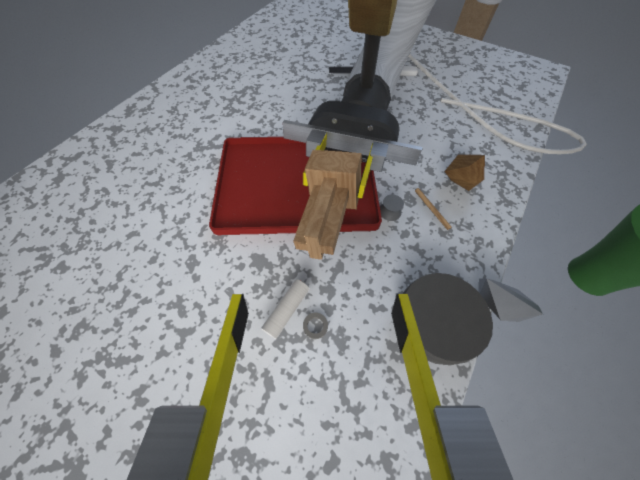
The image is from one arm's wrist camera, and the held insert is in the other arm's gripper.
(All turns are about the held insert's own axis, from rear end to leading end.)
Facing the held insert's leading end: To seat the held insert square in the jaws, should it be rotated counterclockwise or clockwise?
Clockwise
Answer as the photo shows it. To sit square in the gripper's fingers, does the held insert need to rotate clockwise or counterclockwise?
Clockwise
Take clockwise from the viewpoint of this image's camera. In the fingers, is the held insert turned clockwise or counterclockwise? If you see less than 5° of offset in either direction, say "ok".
Counterclockwise
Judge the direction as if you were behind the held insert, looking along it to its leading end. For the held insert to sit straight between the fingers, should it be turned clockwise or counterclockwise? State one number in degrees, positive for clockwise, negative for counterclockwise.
-8
